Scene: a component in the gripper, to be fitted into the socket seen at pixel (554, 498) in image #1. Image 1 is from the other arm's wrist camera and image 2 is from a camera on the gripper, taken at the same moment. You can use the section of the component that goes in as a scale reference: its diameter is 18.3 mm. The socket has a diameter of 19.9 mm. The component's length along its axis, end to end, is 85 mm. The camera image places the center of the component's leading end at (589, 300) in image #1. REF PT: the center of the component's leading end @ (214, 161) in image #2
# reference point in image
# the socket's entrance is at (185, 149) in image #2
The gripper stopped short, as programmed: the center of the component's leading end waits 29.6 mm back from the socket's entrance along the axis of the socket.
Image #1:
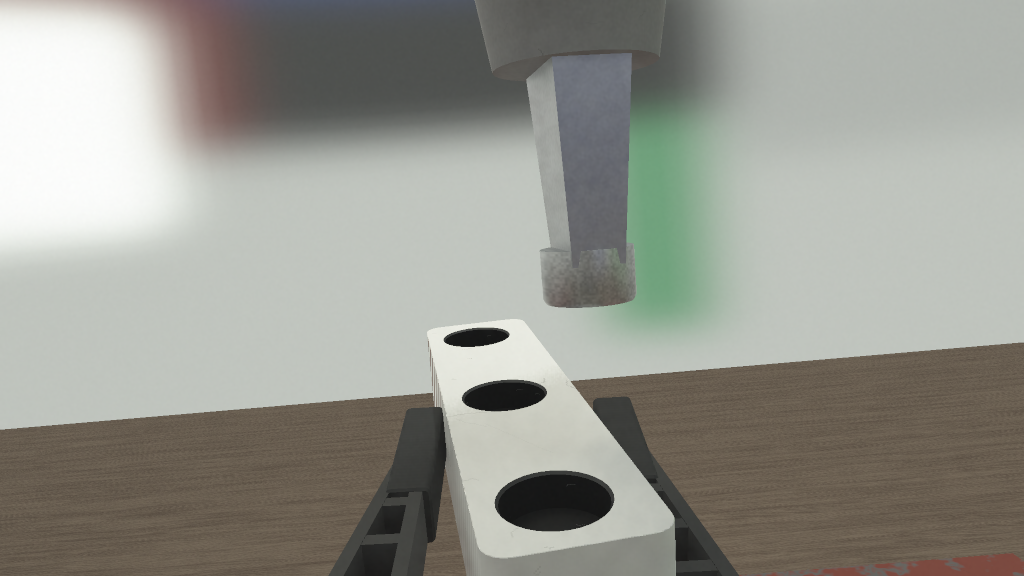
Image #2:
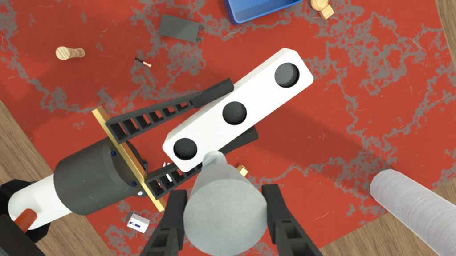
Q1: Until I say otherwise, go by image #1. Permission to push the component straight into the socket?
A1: Not yet. Tilt the component's back end 5° nearer to the camera, pivoting on its leading end. Shift the component 8.7 mm to the left and 23.3 mm nearer to the camera. Then push it straight in.
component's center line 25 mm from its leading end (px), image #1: (581, 172)
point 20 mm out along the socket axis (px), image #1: (547, 391)
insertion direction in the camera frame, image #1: [0.07, 0.97, 0.22]
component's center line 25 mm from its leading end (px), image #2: (216, 174)
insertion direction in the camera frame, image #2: [-0.04, -0.30, 0.95]
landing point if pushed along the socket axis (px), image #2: (214, 147)
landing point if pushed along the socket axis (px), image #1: (596, 439)
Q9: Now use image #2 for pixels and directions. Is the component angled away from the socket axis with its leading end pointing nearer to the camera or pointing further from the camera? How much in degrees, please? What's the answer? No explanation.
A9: 3° further
